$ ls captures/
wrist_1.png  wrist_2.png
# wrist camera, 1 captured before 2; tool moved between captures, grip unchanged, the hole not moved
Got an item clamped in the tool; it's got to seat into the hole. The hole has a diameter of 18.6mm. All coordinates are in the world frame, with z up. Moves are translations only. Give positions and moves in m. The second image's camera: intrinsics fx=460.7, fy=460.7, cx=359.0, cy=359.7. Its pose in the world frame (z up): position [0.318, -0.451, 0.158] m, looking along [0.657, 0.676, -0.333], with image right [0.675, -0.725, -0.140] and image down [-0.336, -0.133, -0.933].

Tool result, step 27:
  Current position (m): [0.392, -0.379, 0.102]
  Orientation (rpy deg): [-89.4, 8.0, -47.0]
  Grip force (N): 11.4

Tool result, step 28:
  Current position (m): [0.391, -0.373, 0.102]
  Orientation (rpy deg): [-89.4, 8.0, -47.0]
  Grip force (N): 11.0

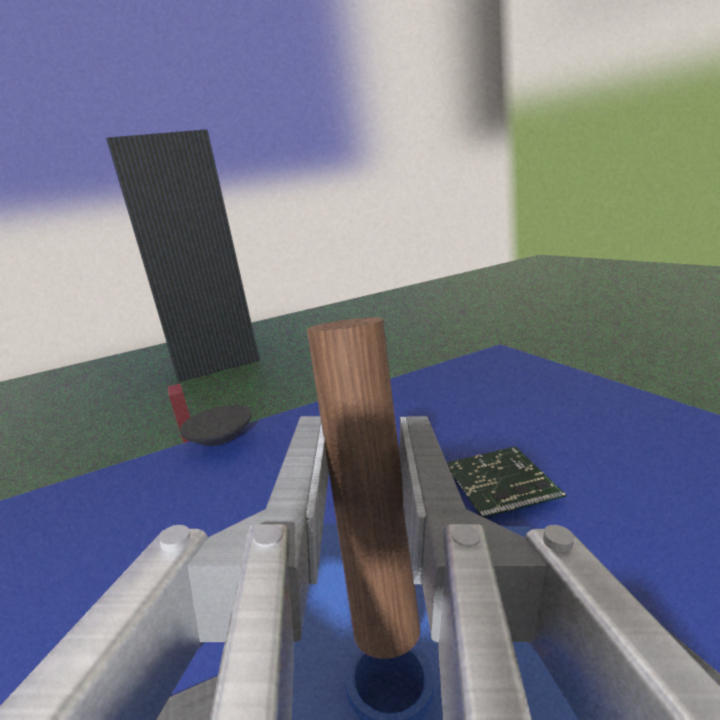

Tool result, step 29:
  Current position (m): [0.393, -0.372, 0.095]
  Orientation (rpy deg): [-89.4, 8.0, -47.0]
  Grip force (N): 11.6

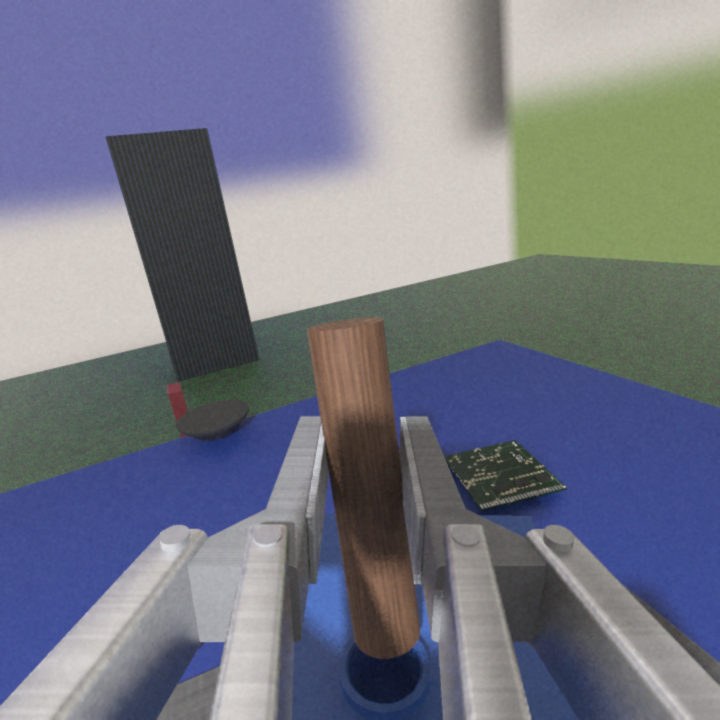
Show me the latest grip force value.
11.6 N
